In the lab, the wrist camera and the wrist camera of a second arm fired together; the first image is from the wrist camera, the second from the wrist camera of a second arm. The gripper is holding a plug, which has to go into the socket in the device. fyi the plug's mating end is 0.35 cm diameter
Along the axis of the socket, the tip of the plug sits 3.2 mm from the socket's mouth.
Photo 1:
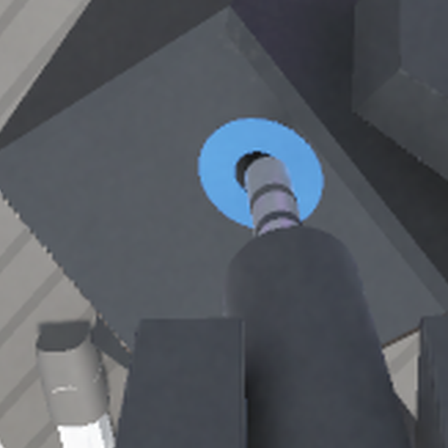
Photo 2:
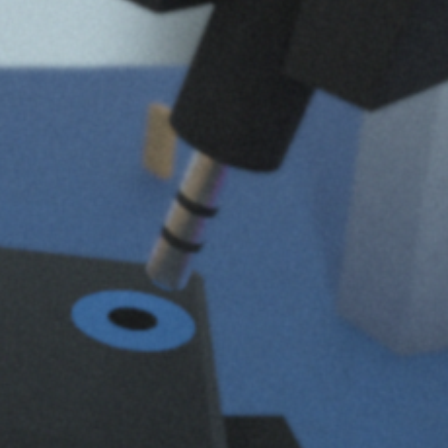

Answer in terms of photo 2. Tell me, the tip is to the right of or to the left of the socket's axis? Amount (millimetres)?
right, 2.3 mm
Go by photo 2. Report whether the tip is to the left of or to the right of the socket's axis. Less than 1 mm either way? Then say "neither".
right
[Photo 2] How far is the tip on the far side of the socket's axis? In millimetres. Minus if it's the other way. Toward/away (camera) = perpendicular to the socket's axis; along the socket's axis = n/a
1.3
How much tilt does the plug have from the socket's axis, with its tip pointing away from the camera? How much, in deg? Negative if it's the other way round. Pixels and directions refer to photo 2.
8
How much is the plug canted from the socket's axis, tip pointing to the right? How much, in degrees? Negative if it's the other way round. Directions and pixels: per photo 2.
-16
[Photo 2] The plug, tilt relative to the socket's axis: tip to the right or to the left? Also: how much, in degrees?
left, 16°
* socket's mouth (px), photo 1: (260, 174)
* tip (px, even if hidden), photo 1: (266, 173)
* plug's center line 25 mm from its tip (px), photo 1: (316, 405)
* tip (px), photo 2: (163, 280)
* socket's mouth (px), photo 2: (132, 319)
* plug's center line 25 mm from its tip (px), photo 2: (277, 16)
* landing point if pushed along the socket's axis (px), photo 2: (161, 316)
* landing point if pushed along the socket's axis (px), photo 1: (274, 150)
